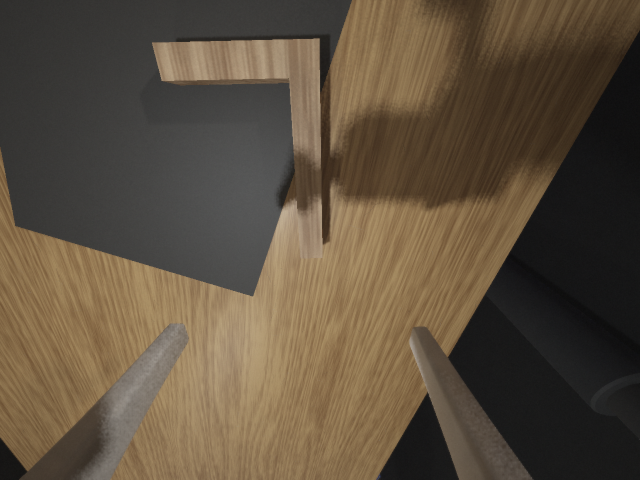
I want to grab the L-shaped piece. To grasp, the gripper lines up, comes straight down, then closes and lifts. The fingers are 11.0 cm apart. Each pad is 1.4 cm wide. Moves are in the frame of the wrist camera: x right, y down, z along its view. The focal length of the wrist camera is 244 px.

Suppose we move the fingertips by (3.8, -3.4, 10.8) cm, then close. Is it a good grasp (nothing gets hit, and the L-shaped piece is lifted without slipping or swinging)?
No.

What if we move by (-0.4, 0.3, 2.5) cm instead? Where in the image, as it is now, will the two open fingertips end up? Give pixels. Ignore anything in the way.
(203, 321) and (389, 323)

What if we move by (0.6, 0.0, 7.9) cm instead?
(246, 295) and (382, 297)

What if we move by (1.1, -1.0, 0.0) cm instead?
(209, 311) and (432, 314)

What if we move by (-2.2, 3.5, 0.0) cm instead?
(142, 402) and (366, 405)

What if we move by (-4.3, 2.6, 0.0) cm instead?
(99, 384) and (323, 387)

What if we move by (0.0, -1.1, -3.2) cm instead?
(138, 335) and (443, 340)

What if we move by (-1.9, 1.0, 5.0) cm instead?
(198, 318) and (356, 321)
